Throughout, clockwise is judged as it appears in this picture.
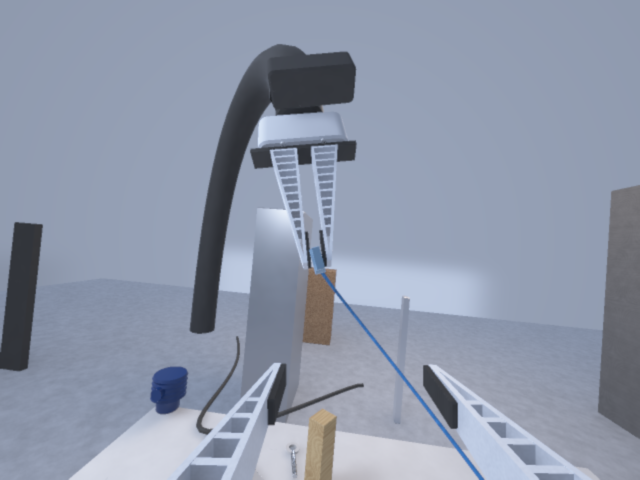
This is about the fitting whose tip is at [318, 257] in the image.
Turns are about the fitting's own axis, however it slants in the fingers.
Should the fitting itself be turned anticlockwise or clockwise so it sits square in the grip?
clockwise

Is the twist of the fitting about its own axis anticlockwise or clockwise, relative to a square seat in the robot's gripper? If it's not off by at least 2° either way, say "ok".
anticlockwise
